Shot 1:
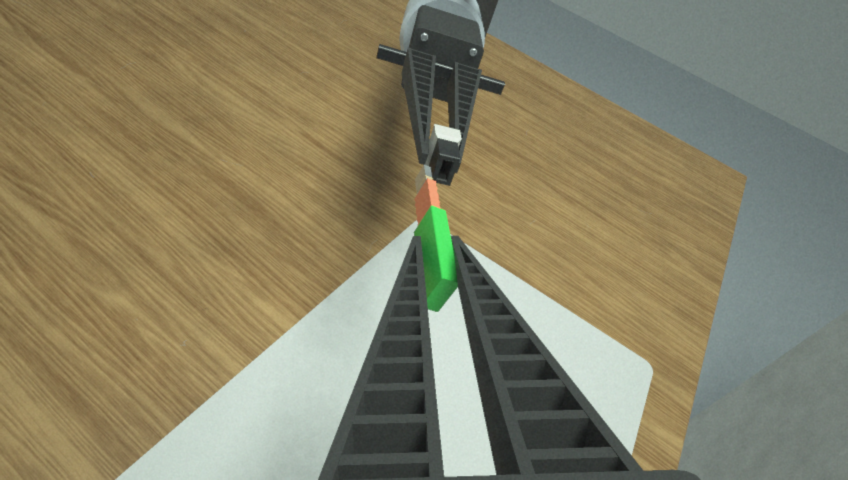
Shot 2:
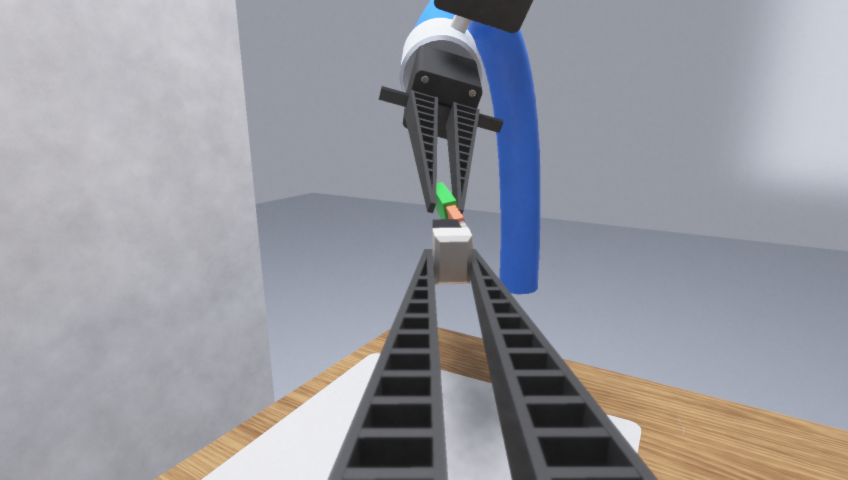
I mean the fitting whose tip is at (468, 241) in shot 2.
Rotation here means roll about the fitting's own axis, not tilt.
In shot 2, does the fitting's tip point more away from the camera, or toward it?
Toward

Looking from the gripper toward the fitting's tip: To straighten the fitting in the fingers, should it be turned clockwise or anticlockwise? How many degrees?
Anticlockwise, 27°
